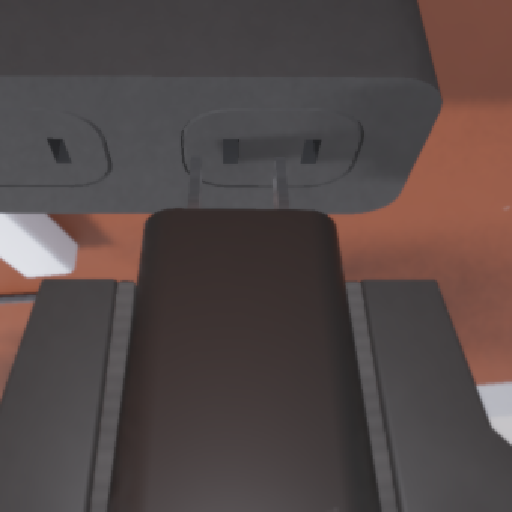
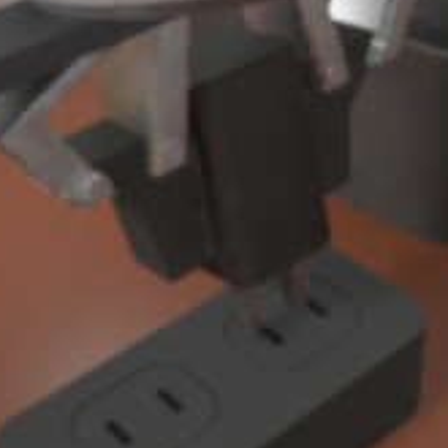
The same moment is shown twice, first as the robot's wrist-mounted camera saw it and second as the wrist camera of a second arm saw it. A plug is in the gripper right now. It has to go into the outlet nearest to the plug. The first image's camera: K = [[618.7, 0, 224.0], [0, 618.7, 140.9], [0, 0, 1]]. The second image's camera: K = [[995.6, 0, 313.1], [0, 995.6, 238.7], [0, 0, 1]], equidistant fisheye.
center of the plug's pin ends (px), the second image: (274,321)
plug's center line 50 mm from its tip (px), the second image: (222,104)
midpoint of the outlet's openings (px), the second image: (293,321)
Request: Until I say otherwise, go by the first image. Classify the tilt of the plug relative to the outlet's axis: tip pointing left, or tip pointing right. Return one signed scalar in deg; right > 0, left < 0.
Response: 0
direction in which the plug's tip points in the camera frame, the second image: [0.17, 0.85, 0.49]
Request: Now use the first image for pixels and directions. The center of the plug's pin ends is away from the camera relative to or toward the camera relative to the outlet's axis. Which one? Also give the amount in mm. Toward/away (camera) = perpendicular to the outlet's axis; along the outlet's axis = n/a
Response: 0 mm
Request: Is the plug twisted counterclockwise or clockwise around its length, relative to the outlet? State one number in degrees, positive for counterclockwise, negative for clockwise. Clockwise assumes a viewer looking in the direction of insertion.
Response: 0
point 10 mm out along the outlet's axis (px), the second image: (292,286)
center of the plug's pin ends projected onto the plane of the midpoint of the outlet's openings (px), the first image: (237,151)
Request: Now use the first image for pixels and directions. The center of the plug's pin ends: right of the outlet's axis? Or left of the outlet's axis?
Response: left
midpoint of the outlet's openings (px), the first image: (270,151)
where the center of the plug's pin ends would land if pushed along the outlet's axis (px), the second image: (274,332)
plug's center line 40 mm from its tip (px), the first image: (240,433)
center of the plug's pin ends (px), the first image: (237,168)
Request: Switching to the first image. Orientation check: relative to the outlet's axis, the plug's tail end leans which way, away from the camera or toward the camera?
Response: toward
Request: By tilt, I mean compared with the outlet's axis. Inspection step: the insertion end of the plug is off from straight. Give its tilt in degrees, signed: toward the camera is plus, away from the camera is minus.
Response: -13°
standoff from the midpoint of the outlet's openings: 3 mm
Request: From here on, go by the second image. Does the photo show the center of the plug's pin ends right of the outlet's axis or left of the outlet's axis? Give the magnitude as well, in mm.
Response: left, 4 mm
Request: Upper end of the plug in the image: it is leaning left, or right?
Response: left
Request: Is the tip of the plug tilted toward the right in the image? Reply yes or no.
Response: yes
